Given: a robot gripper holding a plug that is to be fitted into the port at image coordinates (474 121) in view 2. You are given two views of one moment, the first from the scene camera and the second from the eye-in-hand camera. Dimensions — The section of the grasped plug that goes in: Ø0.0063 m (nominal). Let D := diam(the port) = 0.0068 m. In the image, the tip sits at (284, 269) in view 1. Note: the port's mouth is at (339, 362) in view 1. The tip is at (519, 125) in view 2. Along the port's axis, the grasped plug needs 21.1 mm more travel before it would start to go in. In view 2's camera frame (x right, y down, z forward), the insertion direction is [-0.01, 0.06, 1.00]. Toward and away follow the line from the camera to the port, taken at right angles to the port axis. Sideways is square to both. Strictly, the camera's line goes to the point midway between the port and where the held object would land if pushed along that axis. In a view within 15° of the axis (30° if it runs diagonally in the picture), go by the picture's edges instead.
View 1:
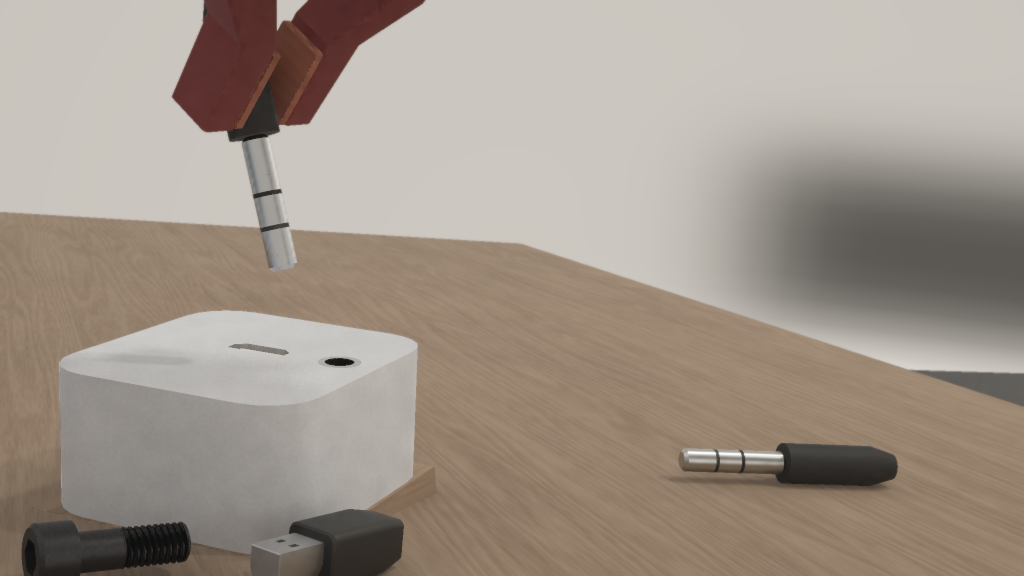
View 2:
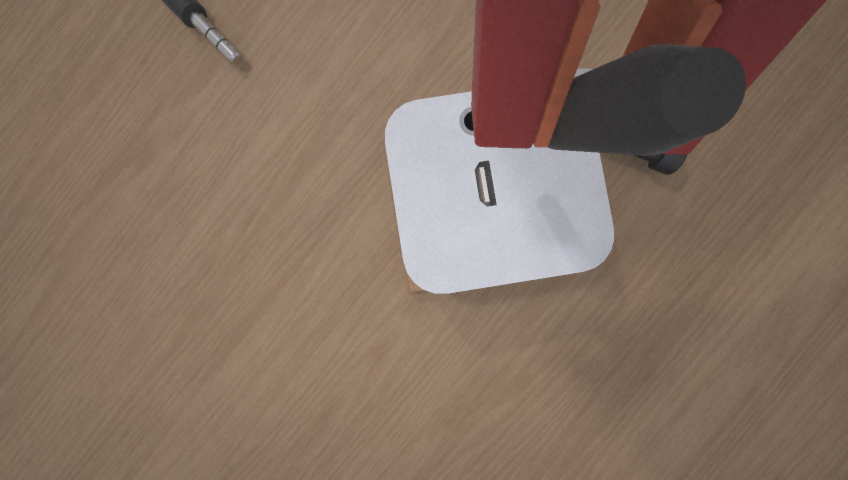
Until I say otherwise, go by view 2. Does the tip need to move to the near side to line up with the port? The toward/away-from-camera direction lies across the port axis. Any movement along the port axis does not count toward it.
no
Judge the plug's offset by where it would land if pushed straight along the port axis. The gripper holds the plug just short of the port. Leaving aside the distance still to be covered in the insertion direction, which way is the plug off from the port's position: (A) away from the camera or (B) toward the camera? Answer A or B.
B
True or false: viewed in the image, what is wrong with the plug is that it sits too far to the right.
True
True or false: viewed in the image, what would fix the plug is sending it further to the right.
False
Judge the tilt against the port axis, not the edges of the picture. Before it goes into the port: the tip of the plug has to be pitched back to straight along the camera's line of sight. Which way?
Toward the lens
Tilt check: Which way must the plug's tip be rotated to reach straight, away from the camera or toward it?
The tip must be rotated 16° toward the camera.
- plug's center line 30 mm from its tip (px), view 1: (254, 136)
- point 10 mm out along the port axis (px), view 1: (340, 319)
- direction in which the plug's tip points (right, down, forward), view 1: [0.21, 0.98, 0.04]
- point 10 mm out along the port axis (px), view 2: (479, 108)
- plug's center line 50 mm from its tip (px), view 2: (621, 107)
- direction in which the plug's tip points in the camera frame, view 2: [0.01, -0.25, 0.97]
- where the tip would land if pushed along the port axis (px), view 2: (501, 149)
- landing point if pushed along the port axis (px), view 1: (282, 362)
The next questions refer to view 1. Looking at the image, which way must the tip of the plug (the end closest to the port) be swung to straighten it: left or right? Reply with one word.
left
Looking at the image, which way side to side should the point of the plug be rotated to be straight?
Left
